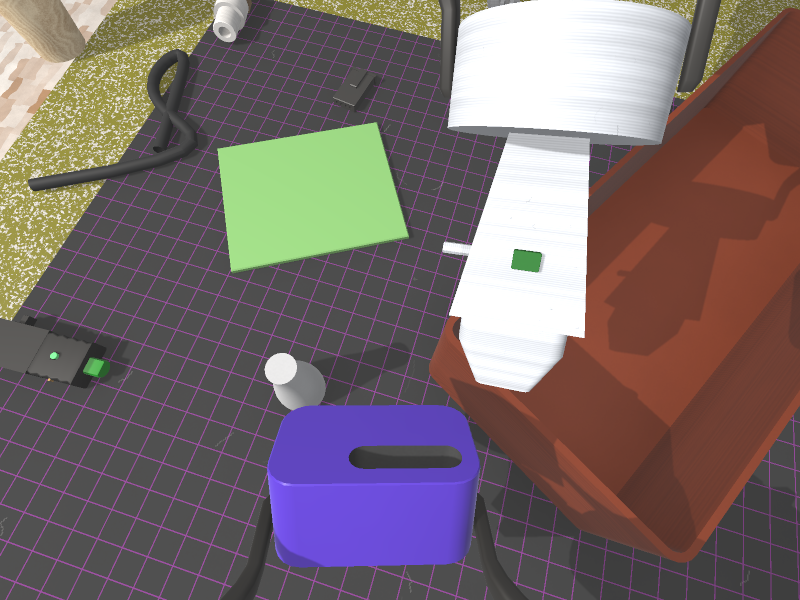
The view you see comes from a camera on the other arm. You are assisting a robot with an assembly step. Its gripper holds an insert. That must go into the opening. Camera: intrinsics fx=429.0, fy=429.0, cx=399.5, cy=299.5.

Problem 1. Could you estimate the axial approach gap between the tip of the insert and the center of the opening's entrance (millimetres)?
10 mm

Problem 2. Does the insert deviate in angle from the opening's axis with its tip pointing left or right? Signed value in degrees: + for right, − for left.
-3

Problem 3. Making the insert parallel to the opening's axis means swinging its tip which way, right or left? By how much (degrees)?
right, 3 degrees

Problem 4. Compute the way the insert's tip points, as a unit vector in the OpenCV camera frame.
[-0.08, 0.94, 0.32]

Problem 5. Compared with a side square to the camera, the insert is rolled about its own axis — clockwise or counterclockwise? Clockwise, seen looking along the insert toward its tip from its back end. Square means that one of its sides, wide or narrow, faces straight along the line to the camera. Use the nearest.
counterclockwise

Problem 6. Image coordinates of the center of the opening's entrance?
[405, 456]

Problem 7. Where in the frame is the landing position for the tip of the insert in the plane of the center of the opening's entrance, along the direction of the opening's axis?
[498, 412]

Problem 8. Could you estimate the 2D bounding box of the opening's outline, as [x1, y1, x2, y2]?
[349, 445, 462, 468]

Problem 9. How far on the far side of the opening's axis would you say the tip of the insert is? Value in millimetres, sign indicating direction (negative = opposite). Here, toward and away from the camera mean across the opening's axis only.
+24

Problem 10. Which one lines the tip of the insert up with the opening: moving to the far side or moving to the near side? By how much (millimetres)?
near side, 24 mm

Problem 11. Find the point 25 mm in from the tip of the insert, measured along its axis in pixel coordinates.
[517, 301]

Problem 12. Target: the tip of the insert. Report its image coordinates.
[502, 384]

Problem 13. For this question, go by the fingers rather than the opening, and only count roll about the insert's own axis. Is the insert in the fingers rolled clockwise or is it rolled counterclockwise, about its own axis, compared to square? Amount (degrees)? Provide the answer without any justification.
counterclockwise, 10 degrees

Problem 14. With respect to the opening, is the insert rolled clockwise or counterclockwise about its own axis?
clockwise

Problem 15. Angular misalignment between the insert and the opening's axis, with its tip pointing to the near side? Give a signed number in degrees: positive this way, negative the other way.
+3

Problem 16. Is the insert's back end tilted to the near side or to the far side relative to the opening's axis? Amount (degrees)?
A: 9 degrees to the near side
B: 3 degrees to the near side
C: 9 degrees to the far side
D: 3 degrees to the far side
D
